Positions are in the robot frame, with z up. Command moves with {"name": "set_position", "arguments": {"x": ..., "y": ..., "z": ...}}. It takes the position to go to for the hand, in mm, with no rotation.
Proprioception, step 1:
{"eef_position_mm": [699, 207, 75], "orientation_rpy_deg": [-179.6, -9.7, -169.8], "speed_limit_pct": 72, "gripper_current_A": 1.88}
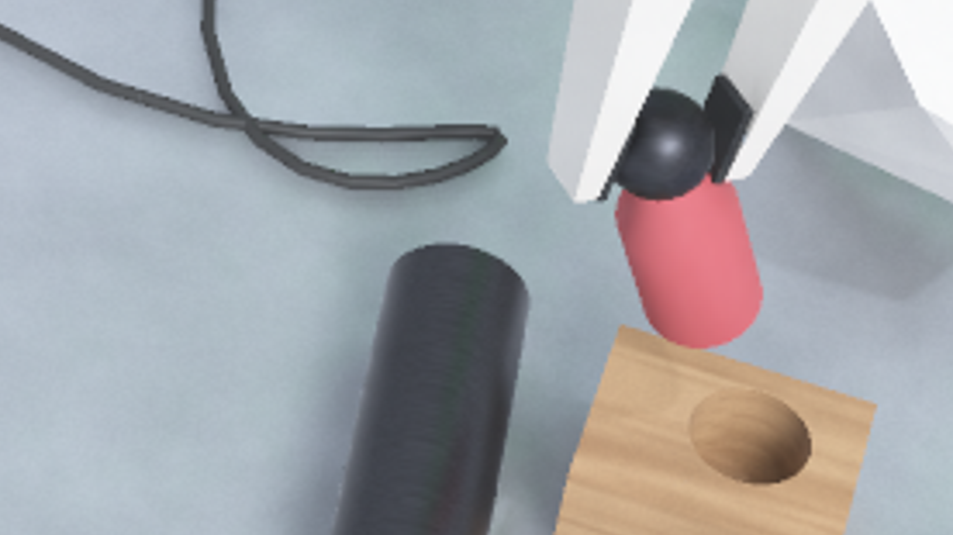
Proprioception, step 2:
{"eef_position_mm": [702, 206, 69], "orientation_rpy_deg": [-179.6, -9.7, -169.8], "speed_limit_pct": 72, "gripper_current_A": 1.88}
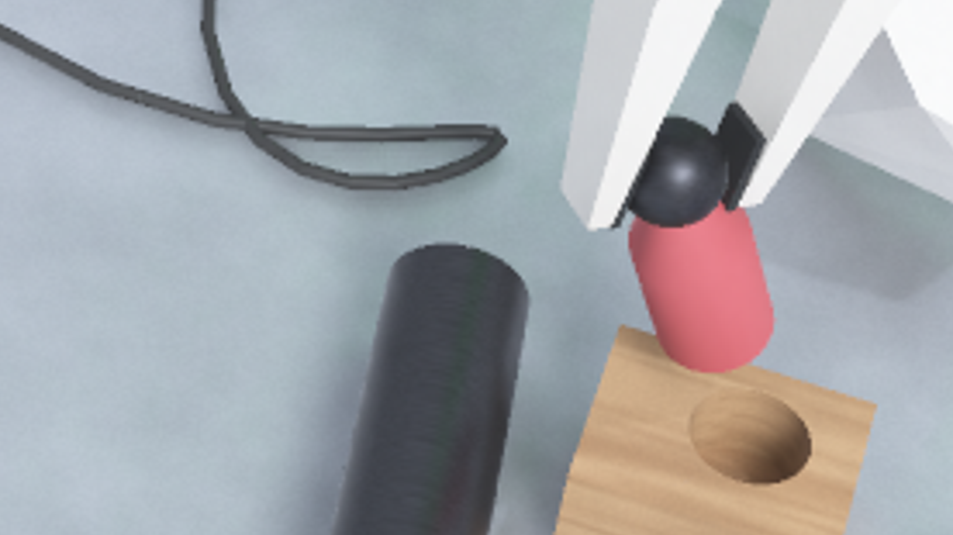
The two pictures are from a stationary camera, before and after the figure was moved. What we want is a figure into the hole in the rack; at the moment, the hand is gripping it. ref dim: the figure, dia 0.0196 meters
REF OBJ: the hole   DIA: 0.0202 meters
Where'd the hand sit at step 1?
[699, 207, 75]
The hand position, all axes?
[702, 206, 69]
